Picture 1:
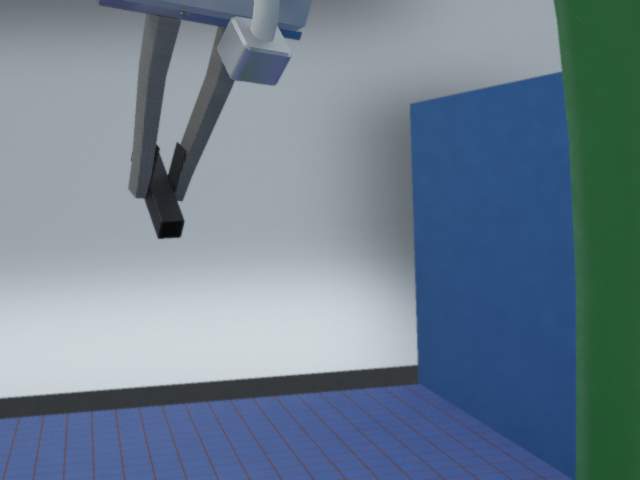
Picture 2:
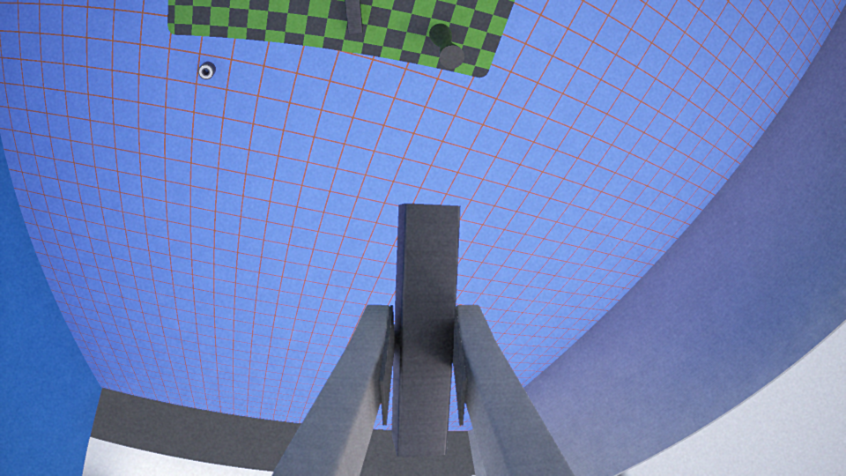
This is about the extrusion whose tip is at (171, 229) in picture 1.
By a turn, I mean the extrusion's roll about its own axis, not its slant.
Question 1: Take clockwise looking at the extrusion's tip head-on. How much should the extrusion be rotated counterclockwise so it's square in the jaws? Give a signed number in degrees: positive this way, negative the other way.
-11
